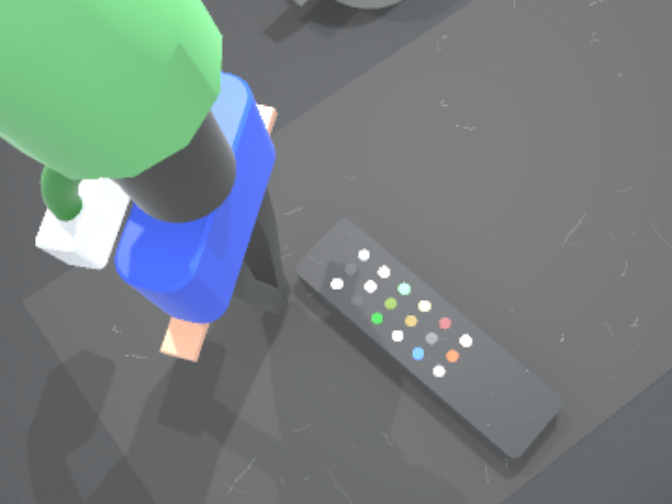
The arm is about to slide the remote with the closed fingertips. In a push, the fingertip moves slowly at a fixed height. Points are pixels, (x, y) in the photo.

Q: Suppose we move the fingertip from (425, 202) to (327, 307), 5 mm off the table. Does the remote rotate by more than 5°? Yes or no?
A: Yes
